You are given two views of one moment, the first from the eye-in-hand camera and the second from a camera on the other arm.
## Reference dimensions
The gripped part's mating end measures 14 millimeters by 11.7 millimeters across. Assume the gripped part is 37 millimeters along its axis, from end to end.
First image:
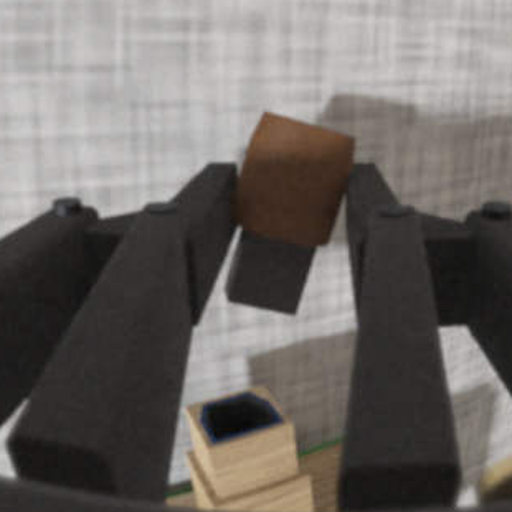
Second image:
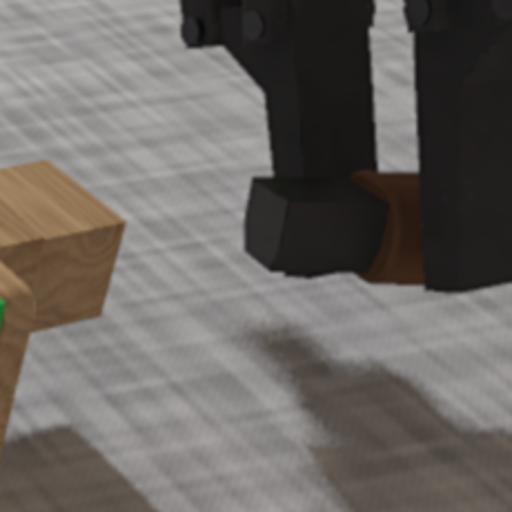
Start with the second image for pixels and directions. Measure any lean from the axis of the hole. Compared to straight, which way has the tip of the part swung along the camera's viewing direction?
Away from the camera
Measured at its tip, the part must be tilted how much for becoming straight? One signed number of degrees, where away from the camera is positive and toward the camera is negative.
-17°
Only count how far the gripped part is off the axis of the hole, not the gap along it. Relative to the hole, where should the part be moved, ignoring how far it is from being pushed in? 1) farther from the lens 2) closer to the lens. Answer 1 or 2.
1
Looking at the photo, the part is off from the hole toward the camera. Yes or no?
Yes
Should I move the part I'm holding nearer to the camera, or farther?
I should move it farther.
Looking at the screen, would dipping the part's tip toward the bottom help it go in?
Yes
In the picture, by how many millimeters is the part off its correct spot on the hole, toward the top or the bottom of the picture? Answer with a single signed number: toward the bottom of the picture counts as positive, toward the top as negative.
+4.5 mm
